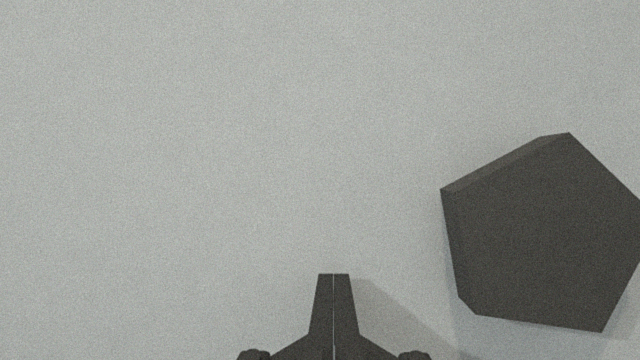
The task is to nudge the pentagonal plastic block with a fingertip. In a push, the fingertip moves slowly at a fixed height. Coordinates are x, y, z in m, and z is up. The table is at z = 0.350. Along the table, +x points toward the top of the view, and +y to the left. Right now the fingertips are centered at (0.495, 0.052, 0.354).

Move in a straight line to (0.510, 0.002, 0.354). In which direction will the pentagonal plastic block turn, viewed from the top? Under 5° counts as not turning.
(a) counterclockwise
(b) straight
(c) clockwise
b

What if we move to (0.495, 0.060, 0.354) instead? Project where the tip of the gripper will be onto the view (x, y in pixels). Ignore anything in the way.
(311, 288)

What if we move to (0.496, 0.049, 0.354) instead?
(343, 286)

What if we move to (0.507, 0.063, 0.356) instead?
(301, 255)

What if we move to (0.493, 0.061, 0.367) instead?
(304, 310)
